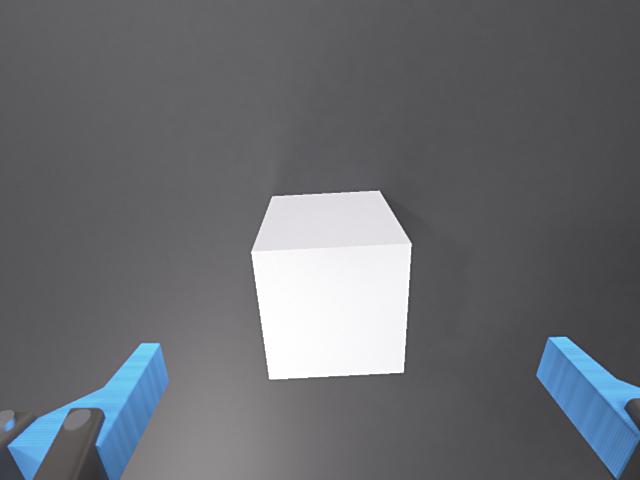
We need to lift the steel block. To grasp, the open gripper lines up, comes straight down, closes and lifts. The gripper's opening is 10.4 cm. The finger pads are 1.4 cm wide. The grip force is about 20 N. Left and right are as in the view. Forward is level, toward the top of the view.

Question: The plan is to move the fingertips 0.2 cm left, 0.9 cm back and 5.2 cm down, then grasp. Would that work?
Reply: Yes
